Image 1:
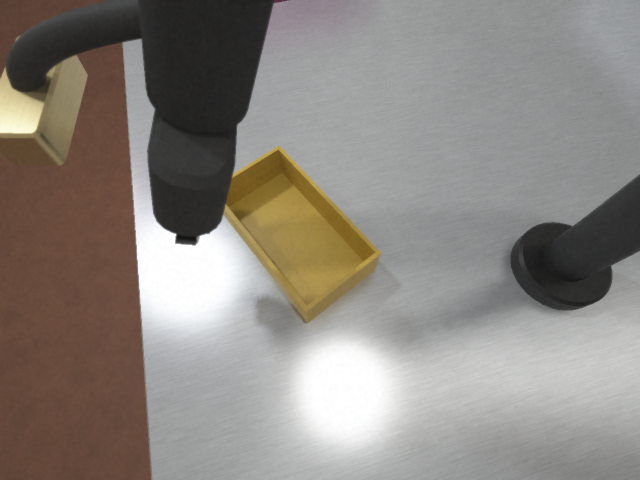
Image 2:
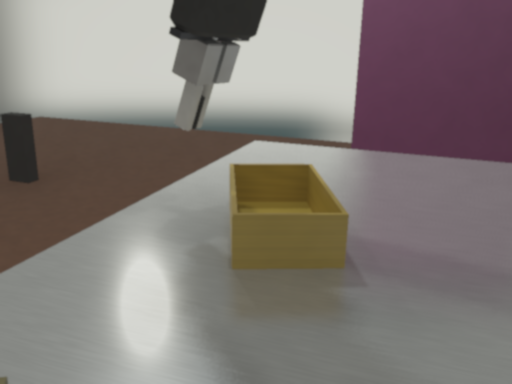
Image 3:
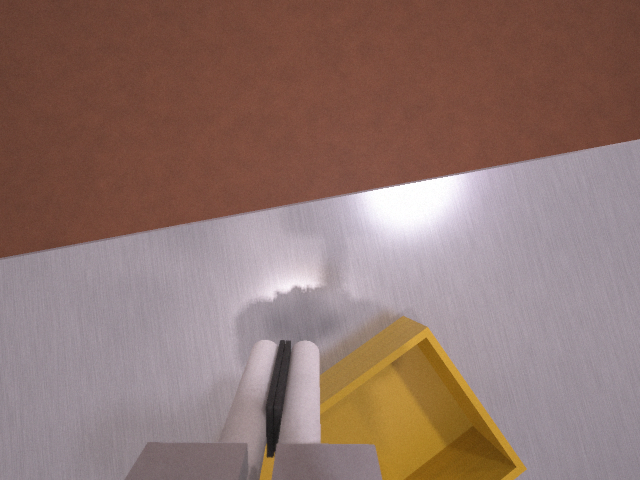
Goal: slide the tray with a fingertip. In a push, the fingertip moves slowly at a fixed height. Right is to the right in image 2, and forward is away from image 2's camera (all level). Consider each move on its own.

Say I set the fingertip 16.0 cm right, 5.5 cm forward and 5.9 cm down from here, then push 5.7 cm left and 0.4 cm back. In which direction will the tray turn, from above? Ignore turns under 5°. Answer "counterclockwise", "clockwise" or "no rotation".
counterclockwise

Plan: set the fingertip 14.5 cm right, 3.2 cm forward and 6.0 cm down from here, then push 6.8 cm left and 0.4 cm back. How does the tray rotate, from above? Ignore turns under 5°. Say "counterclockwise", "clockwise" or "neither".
counterclockwise

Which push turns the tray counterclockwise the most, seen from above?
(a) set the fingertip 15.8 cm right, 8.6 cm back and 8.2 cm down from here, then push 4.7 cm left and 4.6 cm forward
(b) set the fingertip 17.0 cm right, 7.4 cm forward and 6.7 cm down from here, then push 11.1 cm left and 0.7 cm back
(b)

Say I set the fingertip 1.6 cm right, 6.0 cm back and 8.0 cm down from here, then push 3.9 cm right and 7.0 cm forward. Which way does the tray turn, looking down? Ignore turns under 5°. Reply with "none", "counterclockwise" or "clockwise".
clockwise

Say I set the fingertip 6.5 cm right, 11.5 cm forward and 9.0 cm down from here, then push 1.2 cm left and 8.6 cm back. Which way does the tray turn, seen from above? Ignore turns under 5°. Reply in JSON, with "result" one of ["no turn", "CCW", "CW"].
{"result": "CCW"}
